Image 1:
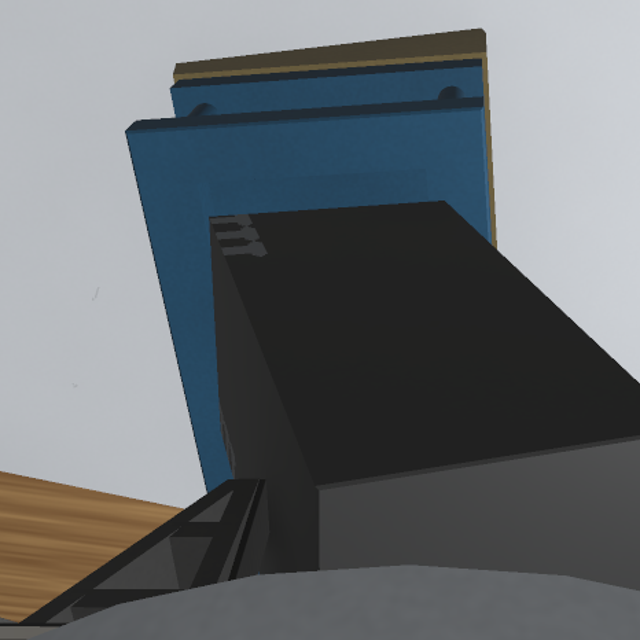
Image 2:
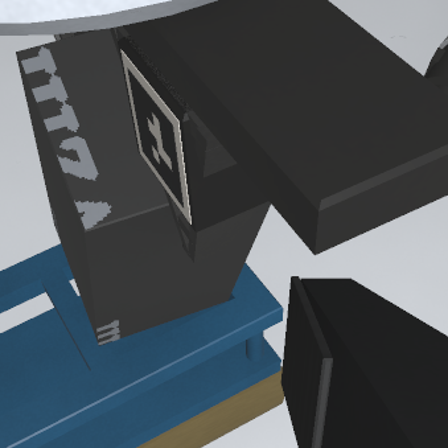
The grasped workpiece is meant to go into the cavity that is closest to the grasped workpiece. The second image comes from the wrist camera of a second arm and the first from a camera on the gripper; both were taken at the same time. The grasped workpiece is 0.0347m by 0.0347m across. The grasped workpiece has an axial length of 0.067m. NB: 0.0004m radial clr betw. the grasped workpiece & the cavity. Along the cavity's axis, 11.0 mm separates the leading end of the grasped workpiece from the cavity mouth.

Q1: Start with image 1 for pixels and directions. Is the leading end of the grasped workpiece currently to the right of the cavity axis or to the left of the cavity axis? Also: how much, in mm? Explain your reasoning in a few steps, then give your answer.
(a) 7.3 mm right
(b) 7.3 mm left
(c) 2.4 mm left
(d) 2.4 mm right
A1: Leading end at [330, 316], cavity at [325, 280]
Gap along the axis ≈ 11.0 mm
Pushed straight in, it lands at [339, 284]
Its miss has a component of 14.9 px right
Scale that way ≈ 6.23 px/mm
Offset = 14.9 / 6.23 = 2.4 mm
=> d
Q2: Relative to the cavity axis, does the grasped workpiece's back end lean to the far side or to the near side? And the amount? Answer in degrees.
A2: 8° to the near side
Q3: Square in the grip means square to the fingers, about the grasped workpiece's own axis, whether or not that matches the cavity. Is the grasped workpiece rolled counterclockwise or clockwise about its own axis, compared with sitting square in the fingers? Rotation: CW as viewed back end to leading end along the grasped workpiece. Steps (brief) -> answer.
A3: Across its leading end, its midline runs from [214, 328] to [438, 305]
Square in the fingers, that would run from [215, 336] to [438, 297]
So it's rolled about 5° clockwise
=> clockwise
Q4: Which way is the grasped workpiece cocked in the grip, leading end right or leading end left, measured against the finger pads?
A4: left
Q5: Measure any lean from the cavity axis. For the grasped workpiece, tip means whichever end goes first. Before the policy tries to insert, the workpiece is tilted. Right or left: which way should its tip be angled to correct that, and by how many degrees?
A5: Right, 19 degrees
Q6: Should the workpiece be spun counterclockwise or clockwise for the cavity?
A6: Counterclockwise
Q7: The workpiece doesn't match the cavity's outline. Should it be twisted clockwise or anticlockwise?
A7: anticlockwise
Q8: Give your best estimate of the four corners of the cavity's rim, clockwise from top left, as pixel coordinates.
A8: [196, 183], [425, 168], [442, 369], [235, 379]
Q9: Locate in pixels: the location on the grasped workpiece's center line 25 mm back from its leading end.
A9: [375, 396]
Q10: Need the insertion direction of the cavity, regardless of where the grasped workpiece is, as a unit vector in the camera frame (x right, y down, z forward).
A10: [0.04, -0.46, 0.89]
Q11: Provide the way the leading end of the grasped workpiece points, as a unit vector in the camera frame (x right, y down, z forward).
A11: [-0.32, -0.41, 0.86]
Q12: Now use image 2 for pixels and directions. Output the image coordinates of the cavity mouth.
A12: [145, 282]
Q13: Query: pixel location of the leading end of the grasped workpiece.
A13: [140, 263]
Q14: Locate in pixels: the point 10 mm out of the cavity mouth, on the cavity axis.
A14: [140, 258]
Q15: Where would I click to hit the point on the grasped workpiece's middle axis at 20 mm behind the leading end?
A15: [142, 230]
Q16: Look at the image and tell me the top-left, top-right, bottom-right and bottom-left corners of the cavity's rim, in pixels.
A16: [61, 268], [172, 217], [235, 298], [115, 358]
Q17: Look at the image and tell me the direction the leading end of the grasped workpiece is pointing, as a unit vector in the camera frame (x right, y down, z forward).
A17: [-0.06, 0.28, 0.96]
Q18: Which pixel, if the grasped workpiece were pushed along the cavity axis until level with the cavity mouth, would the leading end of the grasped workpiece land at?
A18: [146, 289]
